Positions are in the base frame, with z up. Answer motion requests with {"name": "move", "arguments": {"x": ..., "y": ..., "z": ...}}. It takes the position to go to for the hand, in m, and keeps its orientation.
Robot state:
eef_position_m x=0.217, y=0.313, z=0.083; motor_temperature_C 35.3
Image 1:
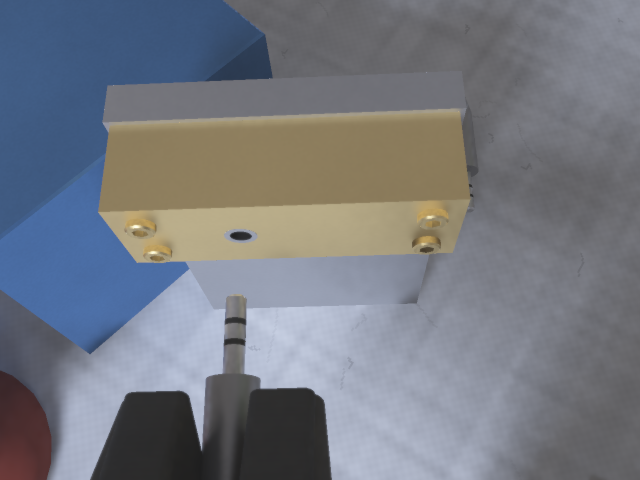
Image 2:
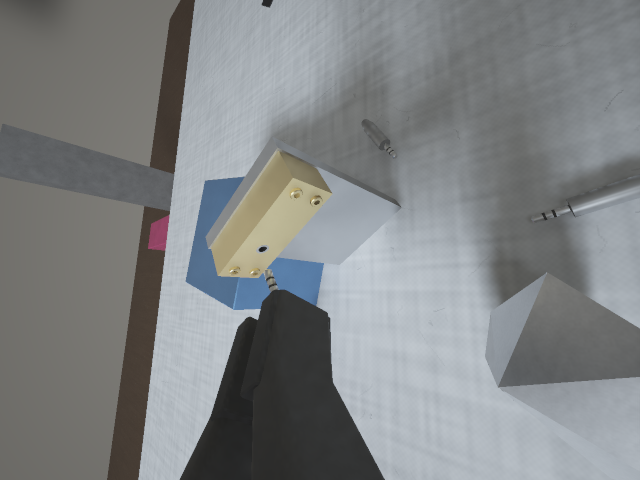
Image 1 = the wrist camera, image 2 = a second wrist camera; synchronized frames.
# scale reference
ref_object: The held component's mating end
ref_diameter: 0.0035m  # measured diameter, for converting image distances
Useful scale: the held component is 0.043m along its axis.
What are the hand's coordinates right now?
x=0.217, y=0.313, z=0.083
